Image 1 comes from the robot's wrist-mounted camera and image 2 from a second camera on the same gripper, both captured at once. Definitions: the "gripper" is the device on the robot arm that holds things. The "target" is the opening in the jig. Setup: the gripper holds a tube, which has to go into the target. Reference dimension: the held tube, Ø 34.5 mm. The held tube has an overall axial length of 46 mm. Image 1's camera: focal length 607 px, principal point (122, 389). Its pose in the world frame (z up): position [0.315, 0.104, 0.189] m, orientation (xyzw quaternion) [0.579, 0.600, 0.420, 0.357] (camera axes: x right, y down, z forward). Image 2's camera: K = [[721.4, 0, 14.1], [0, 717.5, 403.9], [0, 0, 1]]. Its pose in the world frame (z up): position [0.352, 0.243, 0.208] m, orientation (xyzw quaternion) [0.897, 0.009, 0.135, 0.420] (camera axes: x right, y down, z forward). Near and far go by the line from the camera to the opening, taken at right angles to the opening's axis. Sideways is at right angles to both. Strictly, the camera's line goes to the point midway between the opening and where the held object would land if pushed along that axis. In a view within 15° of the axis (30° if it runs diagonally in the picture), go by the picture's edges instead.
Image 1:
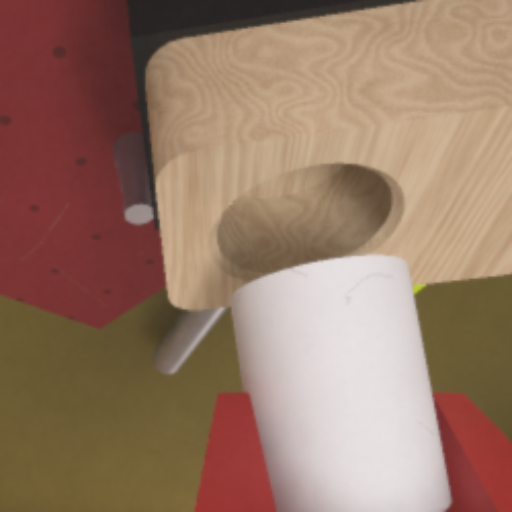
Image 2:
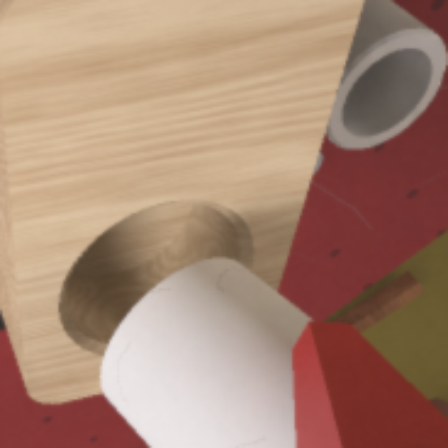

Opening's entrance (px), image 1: (303, 232)
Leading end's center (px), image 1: (315, 286)
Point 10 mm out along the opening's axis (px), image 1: (311, 272)
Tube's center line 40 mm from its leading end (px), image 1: (348, 484)
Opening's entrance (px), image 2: (156, 286)
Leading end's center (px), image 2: (177, 338)
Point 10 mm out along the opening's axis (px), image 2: (175, 321)
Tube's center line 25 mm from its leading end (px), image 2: (271, 426)
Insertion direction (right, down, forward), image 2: [-0.24, -0.76, 0.61]
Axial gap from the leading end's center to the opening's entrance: 0.0141 m
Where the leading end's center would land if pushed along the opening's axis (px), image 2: (151, 288)
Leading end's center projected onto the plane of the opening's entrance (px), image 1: (303, 229)
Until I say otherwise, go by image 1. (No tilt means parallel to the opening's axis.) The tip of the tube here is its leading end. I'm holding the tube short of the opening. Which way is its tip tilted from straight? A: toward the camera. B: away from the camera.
A
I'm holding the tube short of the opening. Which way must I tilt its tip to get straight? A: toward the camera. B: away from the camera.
B
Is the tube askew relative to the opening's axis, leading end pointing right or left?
Right
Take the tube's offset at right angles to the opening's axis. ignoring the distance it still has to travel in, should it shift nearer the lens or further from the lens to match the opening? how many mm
further from the lens, 1.2 mm
